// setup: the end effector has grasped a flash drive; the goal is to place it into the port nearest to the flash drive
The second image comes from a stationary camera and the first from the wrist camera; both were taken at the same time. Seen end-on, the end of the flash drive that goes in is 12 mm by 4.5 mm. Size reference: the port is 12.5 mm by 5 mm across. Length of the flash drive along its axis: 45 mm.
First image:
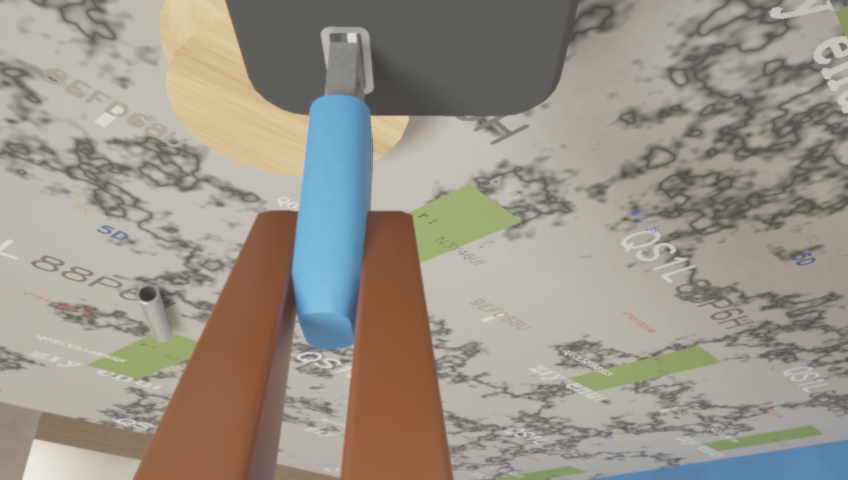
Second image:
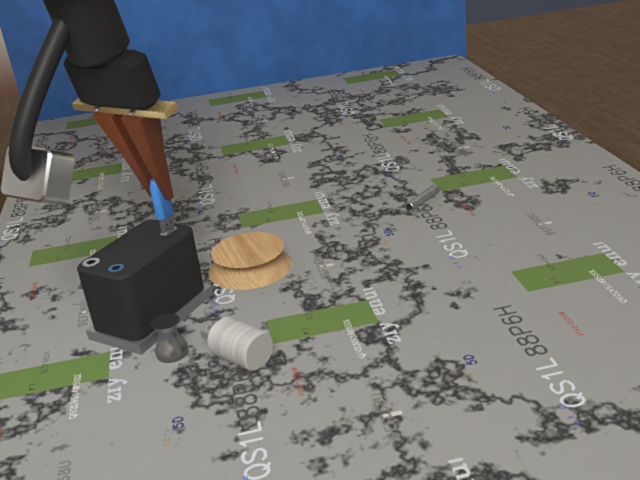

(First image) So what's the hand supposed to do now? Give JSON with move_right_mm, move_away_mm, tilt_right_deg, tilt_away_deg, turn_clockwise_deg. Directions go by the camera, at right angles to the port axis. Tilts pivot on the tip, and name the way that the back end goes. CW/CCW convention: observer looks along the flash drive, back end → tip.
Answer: {"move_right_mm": 0.0, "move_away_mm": 0.0, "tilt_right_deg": 0, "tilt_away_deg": 0, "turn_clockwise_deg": 0}
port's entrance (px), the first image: (348, 62)
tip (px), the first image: (347, 69)
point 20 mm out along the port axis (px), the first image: (340, 162)
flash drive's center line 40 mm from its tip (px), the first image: (330, 296)
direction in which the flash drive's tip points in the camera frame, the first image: [0.00, -0.86, 0.50]
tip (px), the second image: (168, 229)
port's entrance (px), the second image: (168, 230)
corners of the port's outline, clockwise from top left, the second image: (161, 233), (171, 227), (175, 228), (166, 234)
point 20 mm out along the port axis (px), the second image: (163, 208)
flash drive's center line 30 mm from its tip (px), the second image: (161, 195)
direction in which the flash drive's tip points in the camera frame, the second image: [0.10, 0.88, 0.46]
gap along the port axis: 0.002 m
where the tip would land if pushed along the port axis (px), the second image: (168, 230)
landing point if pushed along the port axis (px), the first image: (348, 62)
